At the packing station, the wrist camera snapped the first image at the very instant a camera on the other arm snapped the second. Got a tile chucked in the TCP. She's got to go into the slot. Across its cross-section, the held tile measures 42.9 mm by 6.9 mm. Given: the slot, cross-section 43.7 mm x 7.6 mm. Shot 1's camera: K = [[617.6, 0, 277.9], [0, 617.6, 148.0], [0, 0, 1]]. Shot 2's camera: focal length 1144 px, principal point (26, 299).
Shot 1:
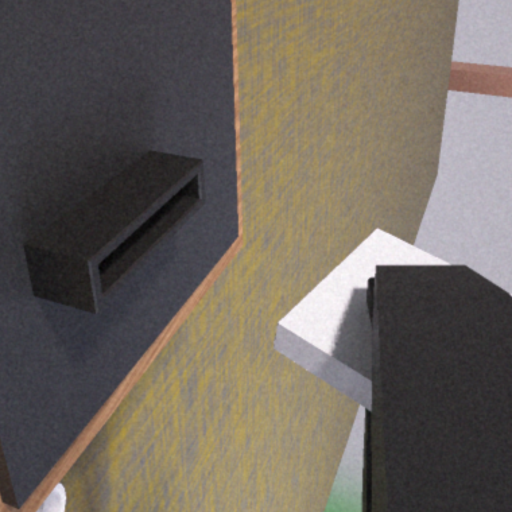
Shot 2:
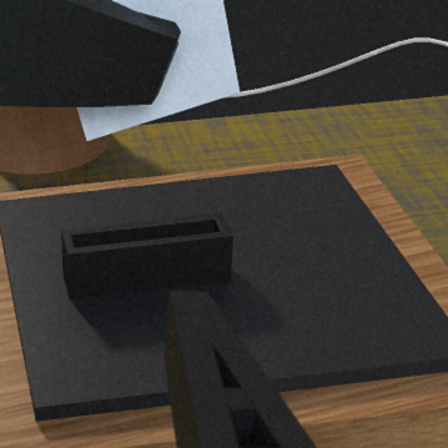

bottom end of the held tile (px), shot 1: (330, 281)
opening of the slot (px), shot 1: (157, 227)
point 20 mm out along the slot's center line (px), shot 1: (234, 244)
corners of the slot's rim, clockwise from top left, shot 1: (99, 265), (199, 173), (201, 199), (104, 295)
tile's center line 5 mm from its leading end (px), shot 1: (349, 292)
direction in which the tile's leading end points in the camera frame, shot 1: [-0.81, -0.38, 0.45]
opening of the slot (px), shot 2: (146, 232)
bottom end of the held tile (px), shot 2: (160, 110)
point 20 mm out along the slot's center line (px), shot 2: (146, 172)
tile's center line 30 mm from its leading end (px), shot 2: (137, 17)
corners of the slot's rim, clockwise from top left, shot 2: (71, 233), (214, 217), (221, 230), (75, 246)
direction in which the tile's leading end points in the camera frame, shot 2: [0.27, 0.68, 0.68]
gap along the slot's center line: 42 mm
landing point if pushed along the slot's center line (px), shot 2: (159, 241)
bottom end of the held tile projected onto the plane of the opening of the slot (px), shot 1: (165, 243)
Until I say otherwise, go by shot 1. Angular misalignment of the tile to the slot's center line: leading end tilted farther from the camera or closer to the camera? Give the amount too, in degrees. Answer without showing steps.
farther, 5.7°
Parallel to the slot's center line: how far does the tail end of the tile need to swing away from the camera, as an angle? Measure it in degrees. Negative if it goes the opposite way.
5.7
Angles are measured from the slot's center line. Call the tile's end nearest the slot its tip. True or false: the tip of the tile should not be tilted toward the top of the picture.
True
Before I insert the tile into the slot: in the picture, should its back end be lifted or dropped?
Lifted
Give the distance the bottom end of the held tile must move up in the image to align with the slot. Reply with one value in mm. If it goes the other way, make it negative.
3
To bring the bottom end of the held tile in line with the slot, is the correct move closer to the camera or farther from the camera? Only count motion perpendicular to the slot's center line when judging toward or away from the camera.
closer
